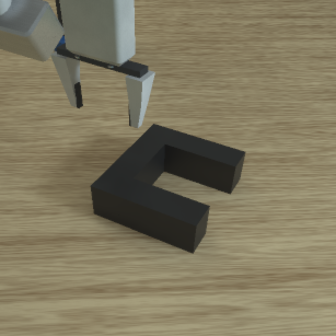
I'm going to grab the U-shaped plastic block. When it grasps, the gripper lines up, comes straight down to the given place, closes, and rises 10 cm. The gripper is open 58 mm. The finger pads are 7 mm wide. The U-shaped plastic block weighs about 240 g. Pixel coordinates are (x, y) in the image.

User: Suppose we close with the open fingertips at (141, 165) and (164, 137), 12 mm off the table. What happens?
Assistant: A finger hits the U-shaped plastic block on the way in.
